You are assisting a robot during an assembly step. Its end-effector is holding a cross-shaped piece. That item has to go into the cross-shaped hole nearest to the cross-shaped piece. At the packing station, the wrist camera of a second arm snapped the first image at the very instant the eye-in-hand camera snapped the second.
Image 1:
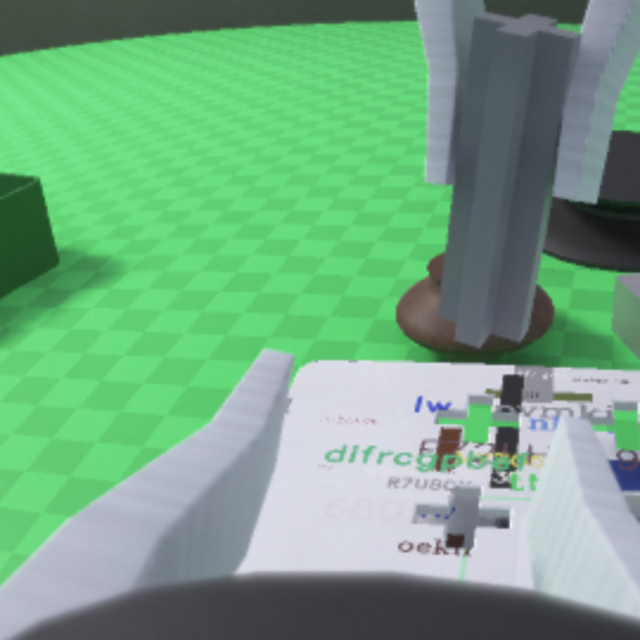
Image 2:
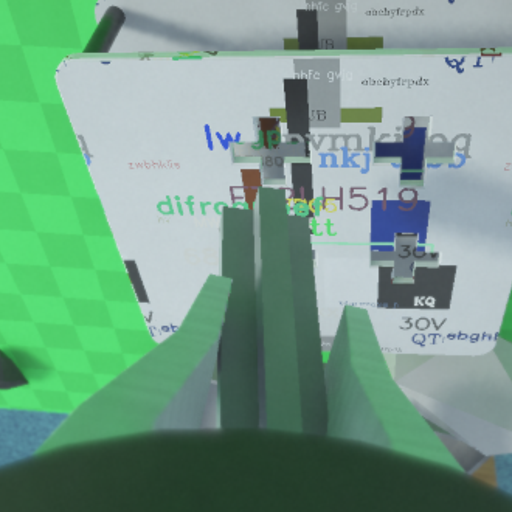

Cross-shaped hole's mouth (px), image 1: [478, 417]
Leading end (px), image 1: [482, 323]
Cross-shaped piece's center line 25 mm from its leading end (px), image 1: [498, 220]
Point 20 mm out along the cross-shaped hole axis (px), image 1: [477, 342]
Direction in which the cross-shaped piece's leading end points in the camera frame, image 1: [-0.11, 0.74, 0.67]
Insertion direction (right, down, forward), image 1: [0.03, 0.79, 0.62]
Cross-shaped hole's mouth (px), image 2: [270, 153]
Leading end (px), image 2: [264, 221]
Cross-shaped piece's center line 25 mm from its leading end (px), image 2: [267, 309]
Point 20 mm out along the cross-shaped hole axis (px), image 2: [260, 206]
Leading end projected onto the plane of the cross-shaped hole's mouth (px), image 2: [276, 153]
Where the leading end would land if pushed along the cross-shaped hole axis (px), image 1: [483, 417]
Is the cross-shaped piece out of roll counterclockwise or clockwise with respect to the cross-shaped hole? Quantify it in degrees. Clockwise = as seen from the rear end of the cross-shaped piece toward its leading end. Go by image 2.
Clockwise, 16°
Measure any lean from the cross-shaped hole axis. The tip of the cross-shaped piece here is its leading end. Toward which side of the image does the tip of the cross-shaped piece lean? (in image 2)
Left
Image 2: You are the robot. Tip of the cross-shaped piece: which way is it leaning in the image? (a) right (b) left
b
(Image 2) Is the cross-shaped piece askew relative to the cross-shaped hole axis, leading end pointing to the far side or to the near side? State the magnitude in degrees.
Near side, 1°
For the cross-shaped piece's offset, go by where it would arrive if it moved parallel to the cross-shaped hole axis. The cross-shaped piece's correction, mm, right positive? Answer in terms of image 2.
-1.3 mm
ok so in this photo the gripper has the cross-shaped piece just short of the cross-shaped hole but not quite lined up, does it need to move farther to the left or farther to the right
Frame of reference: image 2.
farther to the left
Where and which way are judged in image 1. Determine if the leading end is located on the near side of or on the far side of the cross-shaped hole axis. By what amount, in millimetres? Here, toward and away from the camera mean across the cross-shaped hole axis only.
Near side, 0.2 mm
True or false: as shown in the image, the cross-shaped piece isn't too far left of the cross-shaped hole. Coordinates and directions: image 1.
True
